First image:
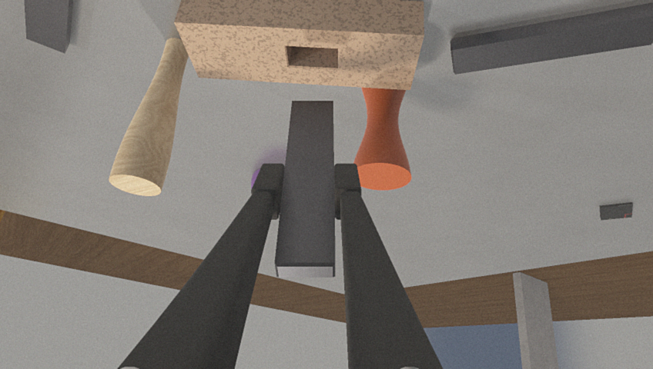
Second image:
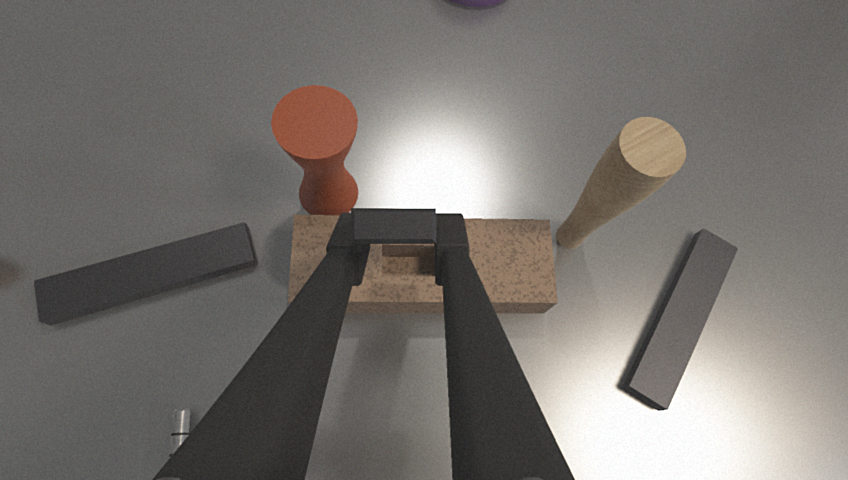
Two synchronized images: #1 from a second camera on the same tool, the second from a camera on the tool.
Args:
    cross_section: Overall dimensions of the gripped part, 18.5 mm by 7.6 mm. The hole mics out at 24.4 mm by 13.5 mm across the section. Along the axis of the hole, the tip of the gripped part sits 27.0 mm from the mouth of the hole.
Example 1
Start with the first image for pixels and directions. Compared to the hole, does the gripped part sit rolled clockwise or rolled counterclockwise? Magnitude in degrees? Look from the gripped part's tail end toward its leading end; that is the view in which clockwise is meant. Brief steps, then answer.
Across its leading end, its midline runs from (294, 106) to (331, 106)
Matched to the hole, that would run from (294, 106) to (331, 106)
So it's rolled about 0°
=> 0°

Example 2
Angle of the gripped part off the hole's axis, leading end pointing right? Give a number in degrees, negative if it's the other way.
-2

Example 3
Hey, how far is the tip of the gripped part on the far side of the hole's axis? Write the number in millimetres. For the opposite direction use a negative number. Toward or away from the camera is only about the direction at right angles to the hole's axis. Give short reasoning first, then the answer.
The first image: leading end at (312, 106), hole at (312, 58)
The second image: leading end at (407, 233), hole at (411, 259)
Let g be the gap along the axis, d the offset away from the first image's camera, and s the offset to the right in the first image
s ≈ 3.0 mm
In the first image it looks 20.8 mm out along the axis: 0.75 g + 0.66 d - 0.01 s = 20.8
In the second image it looks 9.3 mm out along the axis: 0.32 g + 0.95 d - 0.05 s = 9.3
Solving: g = 27.0 mm, d = 0.8 mm
=> 0.8

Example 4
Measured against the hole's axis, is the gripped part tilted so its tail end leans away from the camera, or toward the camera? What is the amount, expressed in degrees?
20° toward

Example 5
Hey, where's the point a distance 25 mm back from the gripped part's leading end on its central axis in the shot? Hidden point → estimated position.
(311, 141)

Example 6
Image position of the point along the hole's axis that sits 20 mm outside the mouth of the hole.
(308, 92)

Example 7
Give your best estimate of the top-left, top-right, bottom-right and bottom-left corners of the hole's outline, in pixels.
(285, 46), (338, 49), (337, 69), (288, 66)

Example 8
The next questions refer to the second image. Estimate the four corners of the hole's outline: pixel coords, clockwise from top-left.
(382, 244), (439, 244), (440, 275), (381, 274)

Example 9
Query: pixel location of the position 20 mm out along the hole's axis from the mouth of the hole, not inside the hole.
(414, 243)

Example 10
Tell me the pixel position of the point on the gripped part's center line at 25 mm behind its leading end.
(405, 232)

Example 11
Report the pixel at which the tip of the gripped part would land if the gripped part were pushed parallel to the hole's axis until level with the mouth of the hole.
(404, 256)

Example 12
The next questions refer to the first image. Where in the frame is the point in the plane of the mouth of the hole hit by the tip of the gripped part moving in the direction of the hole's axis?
(318, 60)
